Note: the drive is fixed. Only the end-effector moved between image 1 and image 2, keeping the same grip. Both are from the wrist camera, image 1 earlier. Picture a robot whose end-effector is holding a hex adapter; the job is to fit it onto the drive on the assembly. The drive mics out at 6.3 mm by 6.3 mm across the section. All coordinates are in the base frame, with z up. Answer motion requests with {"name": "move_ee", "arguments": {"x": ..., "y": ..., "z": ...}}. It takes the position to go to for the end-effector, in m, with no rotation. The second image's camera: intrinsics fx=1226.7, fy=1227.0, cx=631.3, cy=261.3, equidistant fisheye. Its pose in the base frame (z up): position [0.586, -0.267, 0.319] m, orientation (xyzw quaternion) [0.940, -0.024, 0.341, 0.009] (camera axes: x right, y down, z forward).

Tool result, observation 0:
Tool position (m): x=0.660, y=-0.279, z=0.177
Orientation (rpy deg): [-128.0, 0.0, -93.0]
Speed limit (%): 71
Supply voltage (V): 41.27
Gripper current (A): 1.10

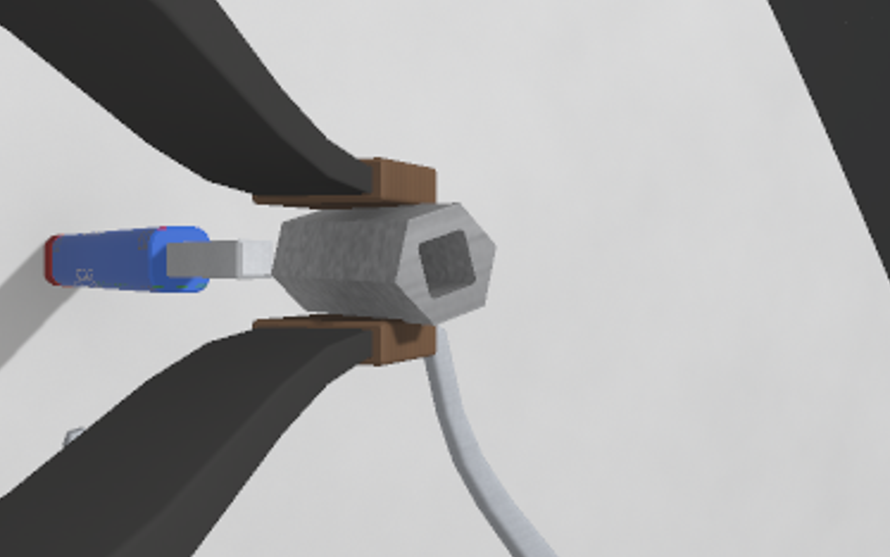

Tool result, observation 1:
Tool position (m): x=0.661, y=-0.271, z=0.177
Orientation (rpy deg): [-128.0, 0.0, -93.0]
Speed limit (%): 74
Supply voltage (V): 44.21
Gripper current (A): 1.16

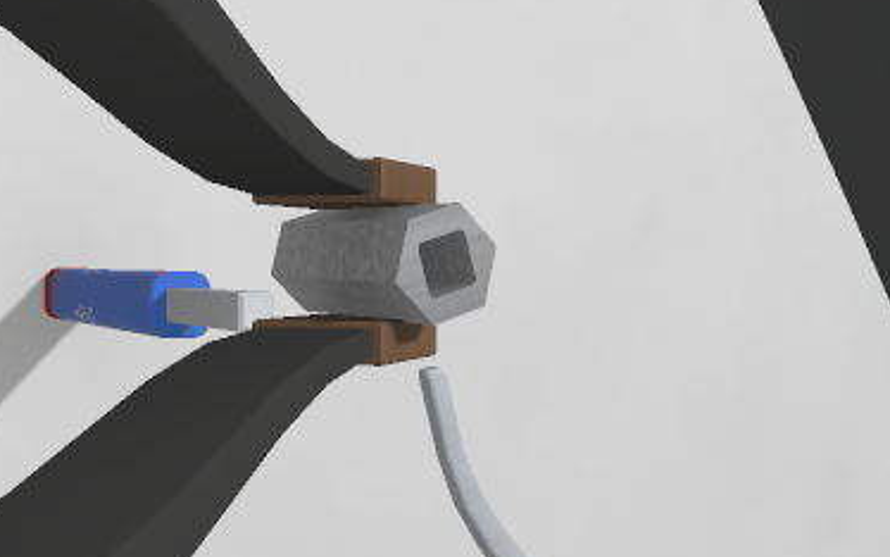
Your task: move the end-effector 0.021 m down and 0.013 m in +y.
{"name": "move_ee", "arguments": {"x": 0.661, "y": -0.258, "z": 0.156}}

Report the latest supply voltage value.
44.21 V
